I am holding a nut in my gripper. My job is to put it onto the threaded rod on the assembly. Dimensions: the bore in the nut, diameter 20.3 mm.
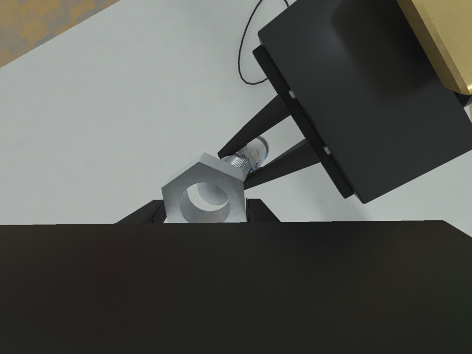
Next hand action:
Tilt the nut's back end 14 deg to the left, pivoting on its leading end. Shift the nut 0.8 mm to the left and 1.7 mm toward the bottom of the picture. Then slide it straight on.
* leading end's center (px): (209, 191)
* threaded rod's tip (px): (214, 187)
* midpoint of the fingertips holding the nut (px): (207, 205)
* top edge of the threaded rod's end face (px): (214, 170)
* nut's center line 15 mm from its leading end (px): (205, 204)
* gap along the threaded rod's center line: 9.9 mm
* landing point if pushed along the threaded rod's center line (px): (216, 184)
